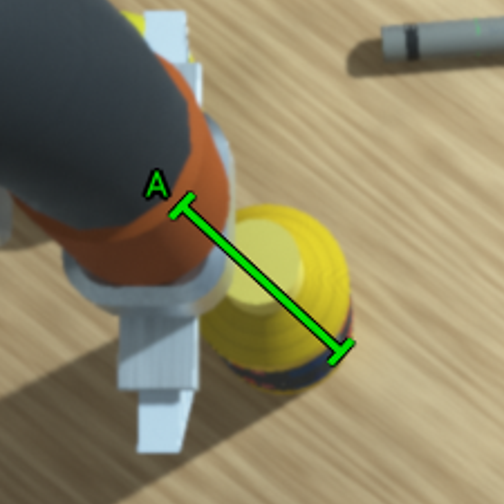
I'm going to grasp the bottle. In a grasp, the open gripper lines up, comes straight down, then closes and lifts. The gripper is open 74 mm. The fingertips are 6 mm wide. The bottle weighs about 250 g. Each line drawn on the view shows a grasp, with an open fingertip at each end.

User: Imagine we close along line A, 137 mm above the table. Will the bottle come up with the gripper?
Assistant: Yes
